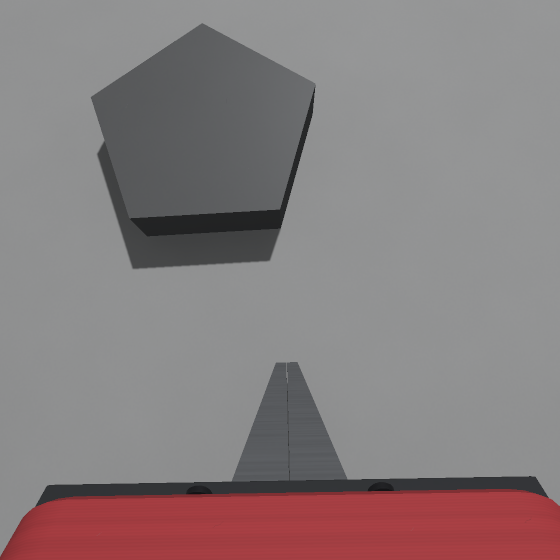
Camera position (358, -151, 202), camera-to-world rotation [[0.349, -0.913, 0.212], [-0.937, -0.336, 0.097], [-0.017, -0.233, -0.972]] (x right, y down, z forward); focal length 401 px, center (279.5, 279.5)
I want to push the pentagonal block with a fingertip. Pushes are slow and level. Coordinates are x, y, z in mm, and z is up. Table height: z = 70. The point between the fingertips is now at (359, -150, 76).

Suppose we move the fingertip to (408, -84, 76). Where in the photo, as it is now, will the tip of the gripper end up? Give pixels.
(157, 166)

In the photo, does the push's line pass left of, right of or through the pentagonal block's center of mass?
Left of it

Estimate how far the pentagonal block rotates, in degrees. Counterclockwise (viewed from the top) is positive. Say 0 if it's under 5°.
-27

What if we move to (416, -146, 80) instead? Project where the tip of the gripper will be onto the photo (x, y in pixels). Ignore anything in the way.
(334, 200)
